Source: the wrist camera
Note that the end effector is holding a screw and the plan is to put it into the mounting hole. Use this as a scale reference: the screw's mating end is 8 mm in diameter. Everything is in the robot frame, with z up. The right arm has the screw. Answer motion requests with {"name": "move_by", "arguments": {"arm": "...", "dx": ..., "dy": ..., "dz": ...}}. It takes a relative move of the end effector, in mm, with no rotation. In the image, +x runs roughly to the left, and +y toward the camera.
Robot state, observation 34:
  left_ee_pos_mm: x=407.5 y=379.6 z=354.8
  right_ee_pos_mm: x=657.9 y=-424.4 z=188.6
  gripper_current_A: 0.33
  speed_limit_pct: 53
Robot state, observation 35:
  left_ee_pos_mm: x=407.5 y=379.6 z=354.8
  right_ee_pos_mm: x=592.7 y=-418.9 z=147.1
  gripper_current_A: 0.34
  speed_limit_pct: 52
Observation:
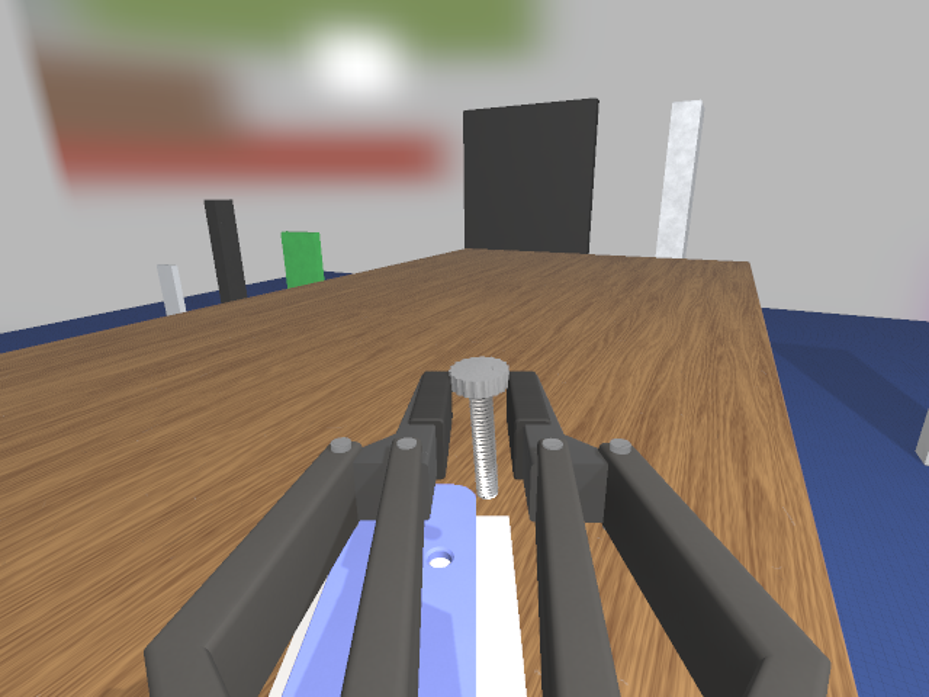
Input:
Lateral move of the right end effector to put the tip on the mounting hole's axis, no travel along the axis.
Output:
{"name": "move_by", "arguments": {"arm": "right", "dx": 17.9, "dy": 1.9, "dz": 0.0}}
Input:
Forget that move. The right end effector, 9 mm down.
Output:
{"name": "move_by", "arguments": {"arm": "right", "dx": 0.0, "dy": 0.0, "dz": -9.0}}
